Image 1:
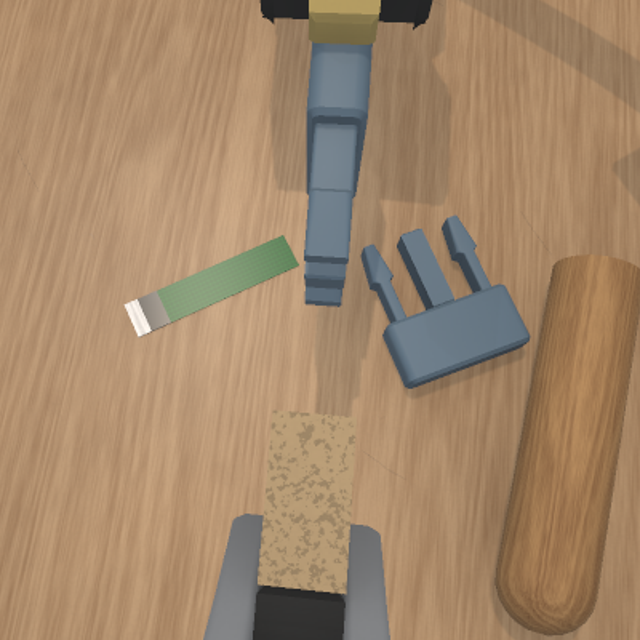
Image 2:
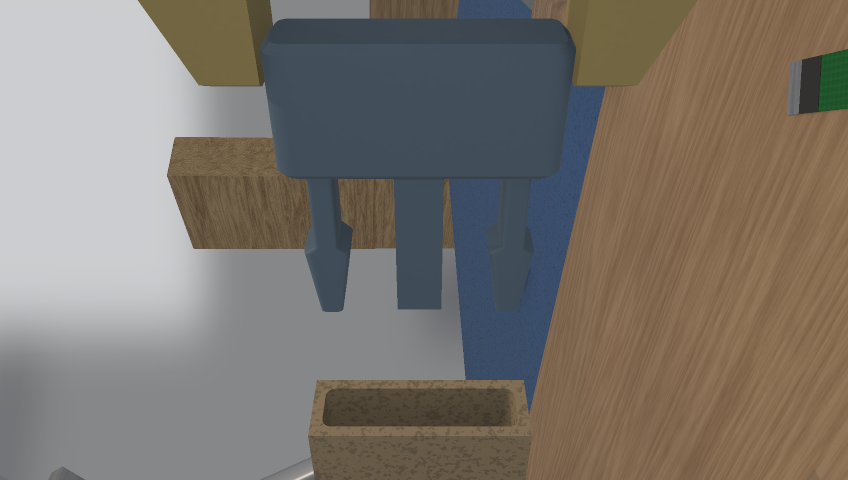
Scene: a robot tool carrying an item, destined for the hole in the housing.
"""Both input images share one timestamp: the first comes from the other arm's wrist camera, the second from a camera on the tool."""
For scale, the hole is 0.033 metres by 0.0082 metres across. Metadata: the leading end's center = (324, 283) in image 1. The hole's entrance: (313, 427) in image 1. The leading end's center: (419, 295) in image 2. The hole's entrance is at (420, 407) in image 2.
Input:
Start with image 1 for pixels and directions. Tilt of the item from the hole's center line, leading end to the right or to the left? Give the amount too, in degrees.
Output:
0 deg
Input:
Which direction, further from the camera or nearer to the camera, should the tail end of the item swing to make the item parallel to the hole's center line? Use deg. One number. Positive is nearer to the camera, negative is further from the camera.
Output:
0
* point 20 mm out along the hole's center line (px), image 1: (322, 313)
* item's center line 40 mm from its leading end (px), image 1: (339, 82)
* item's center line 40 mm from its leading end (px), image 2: (418, 36)
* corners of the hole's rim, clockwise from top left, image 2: (326, 388), (513, 388), (518, 426), (321, 426)
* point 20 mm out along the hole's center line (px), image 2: (419, 322)
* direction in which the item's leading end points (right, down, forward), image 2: [0.00, 0.80, 0.60]
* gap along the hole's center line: 25 mm
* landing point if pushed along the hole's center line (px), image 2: (420, 407)
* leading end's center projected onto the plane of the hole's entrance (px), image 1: (313, 427)
